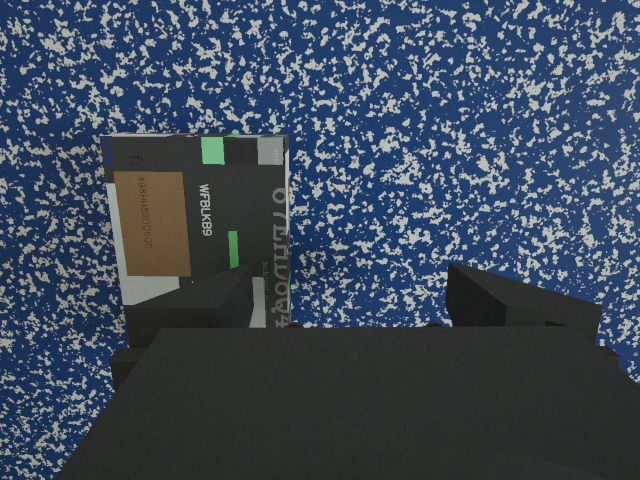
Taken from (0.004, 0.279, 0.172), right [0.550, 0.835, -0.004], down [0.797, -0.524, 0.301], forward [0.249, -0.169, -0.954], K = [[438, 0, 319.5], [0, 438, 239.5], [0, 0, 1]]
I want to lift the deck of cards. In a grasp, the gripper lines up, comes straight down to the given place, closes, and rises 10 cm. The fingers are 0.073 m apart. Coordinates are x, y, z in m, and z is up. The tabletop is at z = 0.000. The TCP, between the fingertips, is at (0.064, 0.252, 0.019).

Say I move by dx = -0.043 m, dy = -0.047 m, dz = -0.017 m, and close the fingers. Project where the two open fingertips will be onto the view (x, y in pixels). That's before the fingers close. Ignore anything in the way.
(102, 245) and (282, 244)

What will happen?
A finger hits the deck of cards on the way in.

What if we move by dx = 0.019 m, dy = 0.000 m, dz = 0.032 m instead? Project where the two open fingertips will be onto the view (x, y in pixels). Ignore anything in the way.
(272, 372) and (503, 371)

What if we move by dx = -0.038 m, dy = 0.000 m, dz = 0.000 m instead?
(189, 202) and (395, 201)

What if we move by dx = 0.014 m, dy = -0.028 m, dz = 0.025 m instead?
(199, 388) and (413, 387)

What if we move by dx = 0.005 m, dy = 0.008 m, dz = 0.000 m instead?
(277, 285) and (471, 284)
